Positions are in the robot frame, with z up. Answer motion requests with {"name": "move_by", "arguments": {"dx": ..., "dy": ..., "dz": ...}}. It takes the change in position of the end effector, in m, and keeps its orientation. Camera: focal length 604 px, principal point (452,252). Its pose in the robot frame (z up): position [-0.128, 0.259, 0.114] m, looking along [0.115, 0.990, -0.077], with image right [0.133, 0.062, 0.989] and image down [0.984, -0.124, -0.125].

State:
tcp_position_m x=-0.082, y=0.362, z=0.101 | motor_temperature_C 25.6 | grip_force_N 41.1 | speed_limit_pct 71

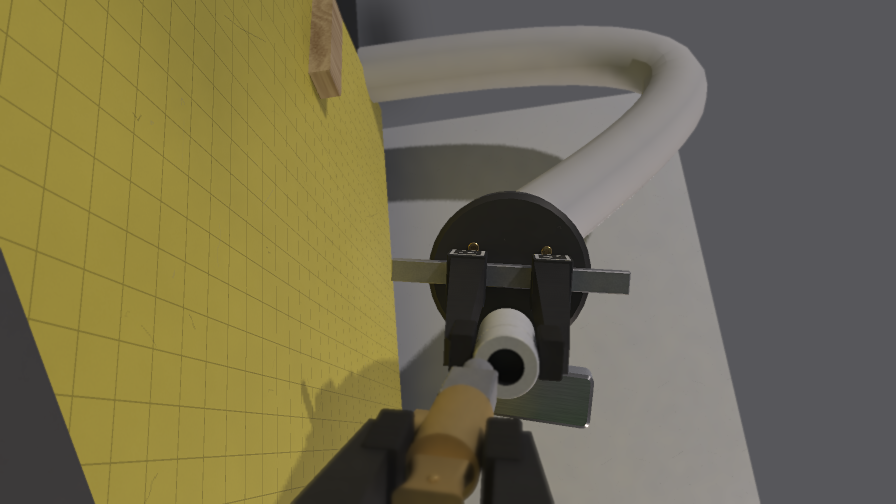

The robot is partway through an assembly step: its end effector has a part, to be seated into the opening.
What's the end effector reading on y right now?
0.362 m

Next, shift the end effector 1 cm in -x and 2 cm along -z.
{"name": "move_by", "arguments": {"dx": -0.010, "dy": 0.000, "dz": -0.020}}
